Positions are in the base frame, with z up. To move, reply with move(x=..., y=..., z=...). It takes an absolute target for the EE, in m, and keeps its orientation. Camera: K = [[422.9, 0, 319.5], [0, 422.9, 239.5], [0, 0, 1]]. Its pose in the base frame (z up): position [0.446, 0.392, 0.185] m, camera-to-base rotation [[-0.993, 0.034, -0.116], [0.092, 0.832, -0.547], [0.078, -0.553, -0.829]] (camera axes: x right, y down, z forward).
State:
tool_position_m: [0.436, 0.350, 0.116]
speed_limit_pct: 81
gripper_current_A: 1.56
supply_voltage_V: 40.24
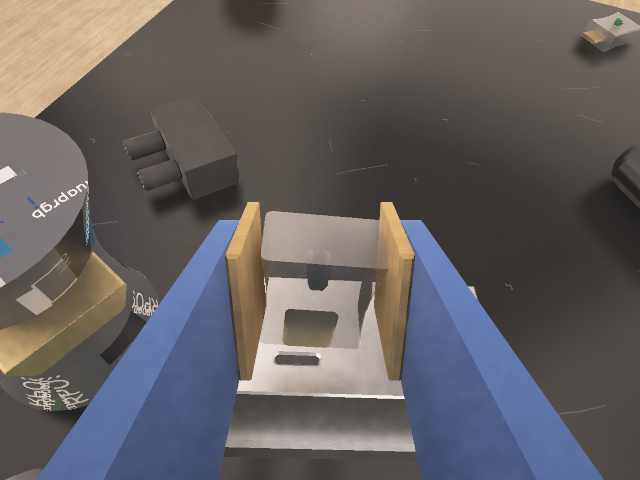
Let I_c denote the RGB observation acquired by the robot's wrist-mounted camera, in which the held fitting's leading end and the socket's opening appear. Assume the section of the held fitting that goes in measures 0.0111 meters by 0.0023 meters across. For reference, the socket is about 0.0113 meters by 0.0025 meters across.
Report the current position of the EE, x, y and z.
[0.436, 0.350, 0.116]
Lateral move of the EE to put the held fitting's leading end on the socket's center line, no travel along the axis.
move(x=0.437, y=0.348, z=0.116)
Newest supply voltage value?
40.24 V
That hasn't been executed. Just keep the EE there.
move(x=0.436, y=0.350, z=0.116)
